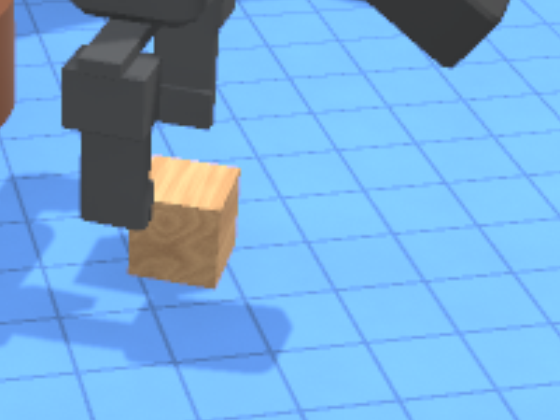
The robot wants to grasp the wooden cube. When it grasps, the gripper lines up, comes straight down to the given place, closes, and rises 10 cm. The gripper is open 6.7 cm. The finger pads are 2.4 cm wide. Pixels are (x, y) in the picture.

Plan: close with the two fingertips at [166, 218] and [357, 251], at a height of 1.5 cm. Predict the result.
A finger hits the wooden cube on the way in.
